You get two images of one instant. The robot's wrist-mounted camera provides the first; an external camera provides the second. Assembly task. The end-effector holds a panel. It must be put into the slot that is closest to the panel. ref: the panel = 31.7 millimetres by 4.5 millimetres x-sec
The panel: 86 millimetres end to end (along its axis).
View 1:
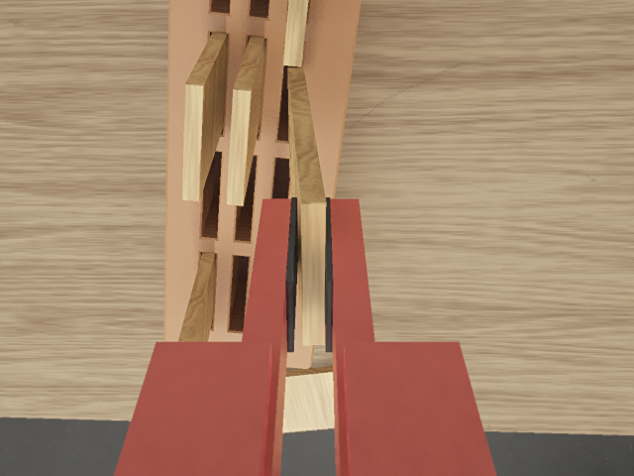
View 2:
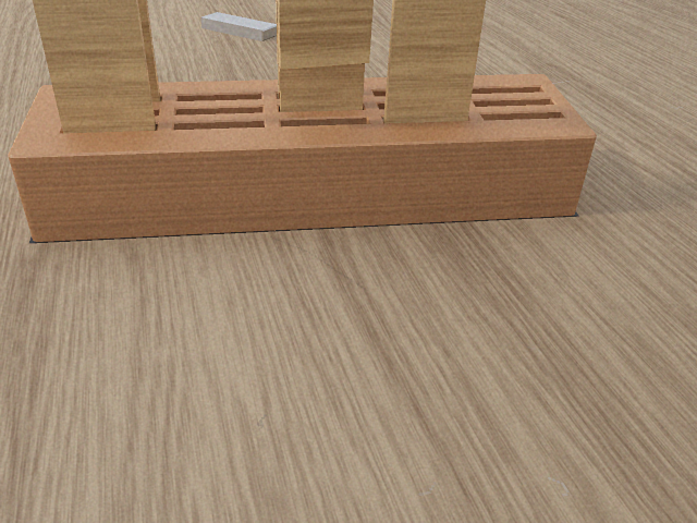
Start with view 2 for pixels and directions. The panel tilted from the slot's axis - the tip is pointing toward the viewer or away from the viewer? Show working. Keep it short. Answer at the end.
If it were straight, the panel would be seen about 67° from end-on
It's seen about 64° from end-on
Its tail end leans 67 - 64 = 3° toward the viewer, so its tip points away from the viewer
So: away

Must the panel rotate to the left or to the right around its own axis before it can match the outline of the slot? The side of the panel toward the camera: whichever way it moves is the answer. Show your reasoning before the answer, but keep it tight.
Across its tip, its midline runs from [279, 66] to [367, 60]
Matched to the slot, that would run from [278, 64] to [368, 62]
So it's rolled about 6° to the right
So: left

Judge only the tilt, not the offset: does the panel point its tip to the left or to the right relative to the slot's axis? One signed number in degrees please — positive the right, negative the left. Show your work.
Tip at [324, 63]
20 mm back along its center line: [325, 7]
If it were straight, that would be at [325, 6]
The difference has a component of 0.4 px to the right
At about 3.01 px/mm, that's 0.4 / 3.01 = 0.1 mm
Its tail end leans asin(0.1 / 20) = 0° that way
So: 0

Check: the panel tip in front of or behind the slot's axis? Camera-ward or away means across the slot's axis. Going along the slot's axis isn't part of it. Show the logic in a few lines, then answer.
View 2: tip at [324, 63], slot at [324, 121]
View 1: tip at [296, 121], slot at [290, 93]
Let g be the gap along the axis, d the offset away from view 2's camera, and s the offset to the right in view 2
s ≈ -0.5 mm
In view 2 it looks 19.7 mm out along the axis: 0.89 g + 0.45 d = 19.7
In view 1 it looks 2.7 mm across the axis (right is positive): -0.99 d + 0.11 s = 2.7
Solving: g = 23.5 mm, d = -2.8 mm
So: in front
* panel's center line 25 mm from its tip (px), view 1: [300, 154]
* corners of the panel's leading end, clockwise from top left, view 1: [287, 67], [303, 67], [304, 171], [289, 171]
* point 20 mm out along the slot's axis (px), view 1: [287, 114]
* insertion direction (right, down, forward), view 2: [-0.04, 0.79, 0.62]
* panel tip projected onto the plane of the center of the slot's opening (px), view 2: [323, 124]
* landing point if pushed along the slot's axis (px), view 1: [298, 96]
